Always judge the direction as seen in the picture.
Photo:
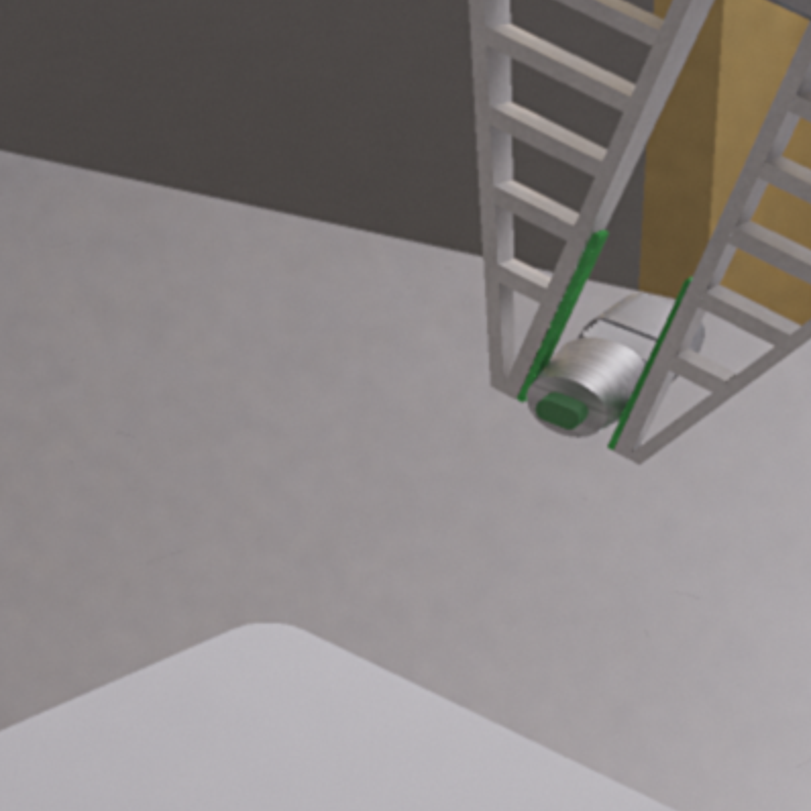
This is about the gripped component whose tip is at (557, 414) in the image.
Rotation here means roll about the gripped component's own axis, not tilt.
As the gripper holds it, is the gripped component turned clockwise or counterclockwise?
Counterclockwise
